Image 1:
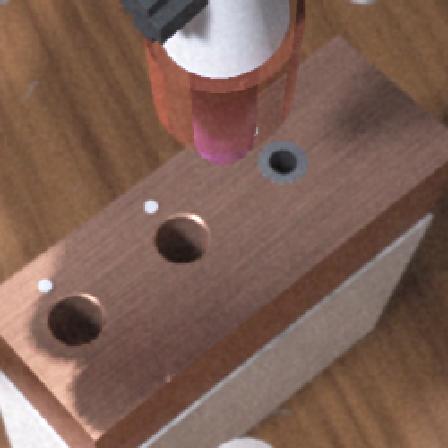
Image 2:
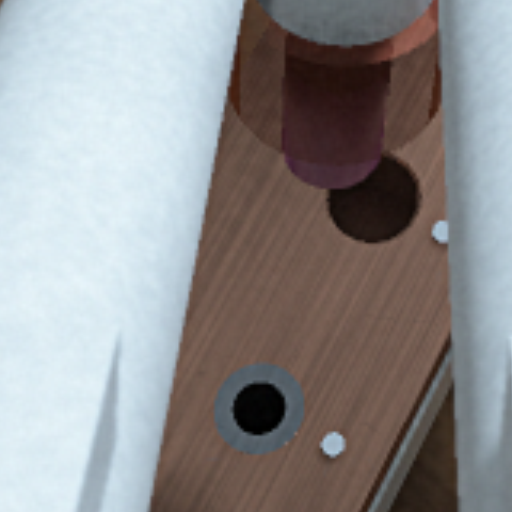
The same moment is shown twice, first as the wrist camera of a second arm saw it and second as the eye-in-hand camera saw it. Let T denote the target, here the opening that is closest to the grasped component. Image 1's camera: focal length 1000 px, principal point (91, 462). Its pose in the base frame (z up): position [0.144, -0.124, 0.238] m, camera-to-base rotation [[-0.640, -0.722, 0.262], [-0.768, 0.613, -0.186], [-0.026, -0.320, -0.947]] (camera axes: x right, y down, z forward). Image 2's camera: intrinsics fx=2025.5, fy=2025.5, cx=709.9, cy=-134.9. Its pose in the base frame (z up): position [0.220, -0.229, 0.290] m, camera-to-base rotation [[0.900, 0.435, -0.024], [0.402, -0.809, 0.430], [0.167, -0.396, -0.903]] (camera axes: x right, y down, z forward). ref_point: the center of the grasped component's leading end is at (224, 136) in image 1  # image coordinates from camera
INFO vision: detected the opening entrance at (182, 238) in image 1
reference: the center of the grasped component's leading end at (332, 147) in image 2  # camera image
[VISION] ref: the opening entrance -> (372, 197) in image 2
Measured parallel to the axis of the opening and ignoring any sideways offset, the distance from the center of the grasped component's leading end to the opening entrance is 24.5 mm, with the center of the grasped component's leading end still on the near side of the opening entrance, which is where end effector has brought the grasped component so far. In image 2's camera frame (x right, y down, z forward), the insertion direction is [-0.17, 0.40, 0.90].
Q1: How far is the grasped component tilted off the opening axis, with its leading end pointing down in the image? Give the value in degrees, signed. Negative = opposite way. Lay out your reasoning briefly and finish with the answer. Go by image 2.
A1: Leading end at (332, 147)
20 mm back along its center line: (341, 18)
If it were straight, that would be at (331, 72)
The difference has a component of 56.4 px up in the image
At about 13.01 px/mm, that's 56.4 / 13.01 = 4.3 mm
Its upper end leans asin(4.3 / 20) = 12° that way, so its leading end points down in the image
Final answer: 12
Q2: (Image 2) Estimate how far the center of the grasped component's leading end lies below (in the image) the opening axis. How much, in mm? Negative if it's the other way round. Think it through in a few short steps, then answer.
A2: Leading end at (332, 147), opening at (372, 197)
Gap along the axis ≈ 24.5 mm
Pushed straight in, it lands at (332, 218)
Its miss has a component of 22.8 px down in the image
Scale that way ≈ 10.6 px/mm
Offset = 22.8 / 10.6 = 2.2 mm
Final answer: 2.2
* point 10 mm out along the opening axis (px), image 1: (186, 202)
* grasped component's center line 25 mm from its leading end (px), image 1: (223, 30)
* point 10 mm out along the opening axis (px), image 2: (374, 169)
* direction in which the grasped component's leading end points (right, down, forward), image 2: [-0.18, 0.58, 0.79]
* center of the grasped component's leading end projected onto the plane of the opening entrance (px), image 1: (208, 236)
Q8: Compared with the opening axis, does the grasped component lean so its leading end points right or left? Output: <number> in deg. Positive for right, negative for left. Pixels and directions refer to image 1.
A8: 5
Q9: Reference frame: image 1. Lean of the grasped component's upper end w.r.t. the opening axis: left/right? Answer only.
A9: left
